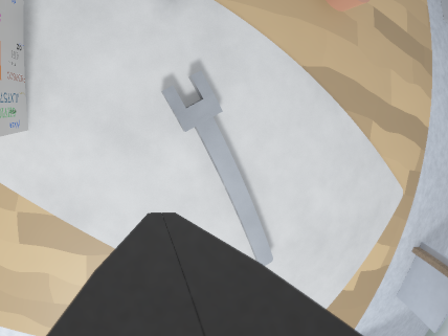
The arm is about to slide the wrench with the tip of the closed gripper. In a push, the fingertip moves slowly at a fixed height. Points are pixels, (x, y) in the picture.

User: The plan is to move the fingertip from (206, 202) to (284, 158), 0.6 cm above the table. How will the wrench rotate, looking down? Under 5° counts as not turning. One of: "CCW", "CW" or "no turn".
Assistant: CCW
